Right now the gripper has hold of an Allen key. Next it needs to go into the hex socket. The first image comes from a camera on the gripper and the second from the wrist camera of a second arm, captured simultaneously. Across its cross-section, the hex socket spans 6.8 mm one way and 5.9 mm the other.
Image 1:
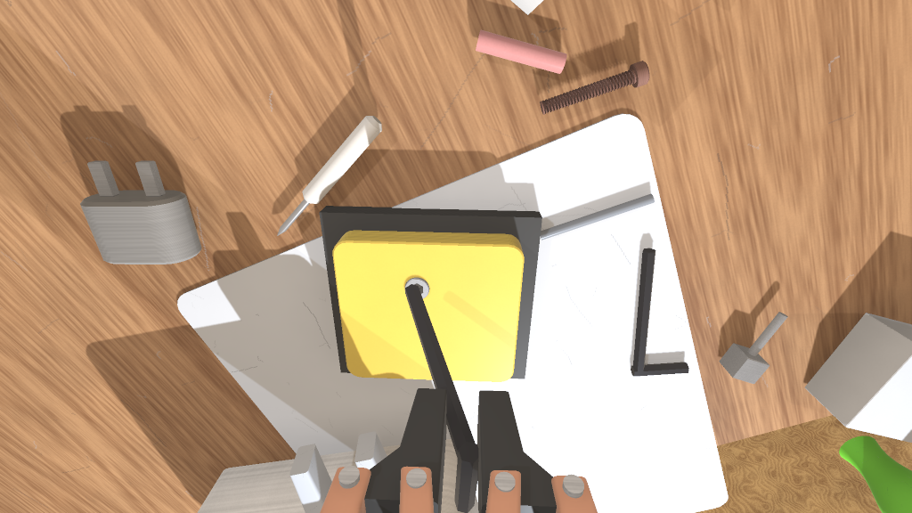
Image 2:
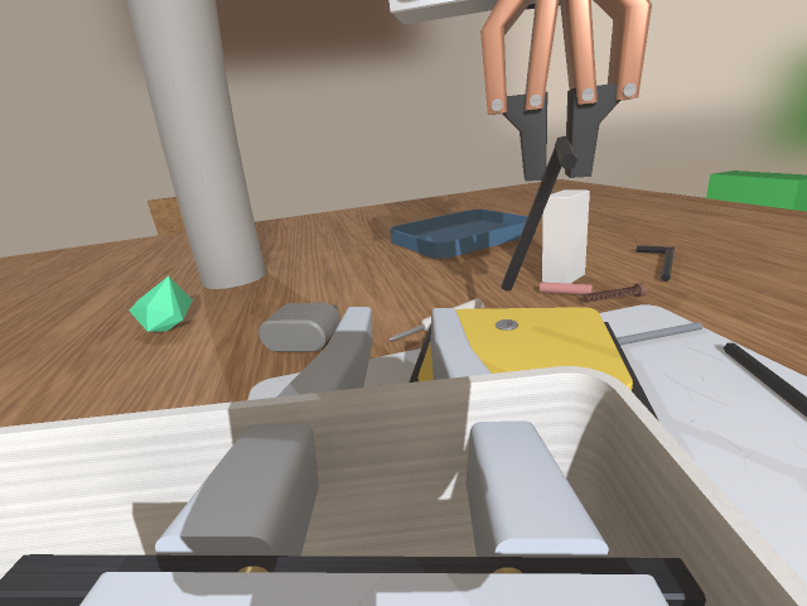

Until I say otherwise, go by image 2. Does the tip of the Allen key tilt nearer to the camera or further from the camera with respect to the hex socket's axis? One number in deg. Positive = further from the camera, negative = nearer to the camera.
11

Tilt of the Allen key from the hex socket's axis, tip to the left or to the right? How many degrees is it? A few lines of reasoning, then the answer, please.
Tip at [506, 288]
50 mm back along its center line: [540, 200]
If it were straight, that would be at [504, 192]
The difference has a component of 35.9 px to the right
At about 2.18 px/mm, that's 35.9 / 2.18 = 16.5 mm
Its back end leans asin(16.5 / 50) = 19° that way, so its tip points to the left
Answer: left, 19°

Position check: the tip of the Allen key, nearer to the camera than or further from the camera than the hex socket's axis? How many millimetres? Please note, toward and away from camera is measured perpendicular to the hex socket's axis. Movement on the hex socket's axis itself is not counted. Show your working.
Image 2: tip at [506, 288], hex socket at [506, 323]
Image 1: tip at [411, 289], hex socket at [416, 289]
Let g be the gap along the axis, d the offset away from image 2's camera, and s the offset to the right in image 2
s ≈ 0.0 mm
In image 2 it looks 18.6 mm out along the axis: 0.9 g + 0.43 d = 18.6
In image 1 it looks 0.4 mm out along the axis: 0.51 g - 0.84 d - 0.21 s = 0.4
Solving: g = 16.2 mm, d = 9.4 mm
Answer: further, 9.4 mm

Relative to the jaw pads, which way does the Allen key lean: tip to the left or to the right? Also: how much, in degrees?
left, 19°

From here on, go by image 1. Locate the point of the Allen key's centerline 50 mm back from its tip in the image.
[443, 384]

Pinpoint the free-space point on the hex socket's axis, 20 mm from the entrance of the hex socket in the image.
[411, 313]

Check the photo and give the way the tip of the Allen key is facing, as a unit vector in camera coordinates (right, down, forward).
[-0.30, -0.56, 0.78]

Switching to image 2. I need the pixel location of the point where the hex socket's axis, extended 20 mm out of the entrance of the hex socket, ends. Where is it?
[505, 287]

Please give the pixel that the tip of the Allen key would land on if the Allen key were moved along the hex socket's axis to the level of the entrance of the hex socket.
[506, 316]

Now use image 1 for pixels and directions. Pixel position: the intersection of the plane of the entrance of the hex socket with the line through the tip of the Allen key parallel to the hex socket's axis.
[416, 271]
